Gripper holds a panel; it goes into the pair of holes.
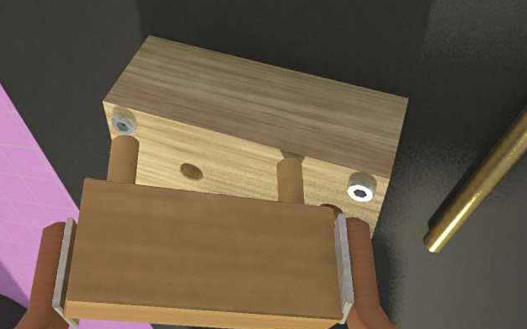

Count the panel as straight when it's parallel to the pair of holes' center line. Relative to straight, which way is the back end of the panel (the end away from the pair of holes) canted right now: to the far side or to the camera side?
Far side
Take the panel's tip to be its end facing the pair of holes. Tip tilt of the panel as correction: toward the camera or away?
As correction, the tip should be tilted 3.8° away from the camera.
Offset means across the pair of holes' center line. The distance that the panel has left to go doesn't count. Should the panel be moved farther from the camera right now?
Yes
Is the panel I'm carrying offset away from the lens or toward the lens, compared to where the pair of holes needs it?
It's offset toward the lens.
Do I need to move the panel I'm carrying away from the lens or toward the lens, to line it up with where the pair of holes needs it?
I need to move it away from the lens.
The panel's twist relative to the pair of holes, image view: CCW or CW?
CW
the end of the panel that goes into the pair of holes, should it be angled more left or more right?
right
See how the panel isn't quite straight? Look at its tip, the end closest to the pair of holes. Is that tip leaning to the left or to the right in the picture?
Left
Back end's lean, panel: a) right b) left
a
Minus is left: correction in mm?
14.5 mm
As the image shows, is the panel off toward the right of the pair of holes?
No
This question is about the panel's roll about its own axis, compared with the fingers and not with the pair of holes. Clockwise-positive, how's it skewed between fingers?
+17.2°
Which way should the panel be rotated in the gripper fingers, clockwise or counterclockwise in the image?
Counterclockwise
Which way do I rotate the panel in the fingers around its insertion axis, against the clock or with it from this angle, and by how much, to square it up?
Against the clock, 17.2°
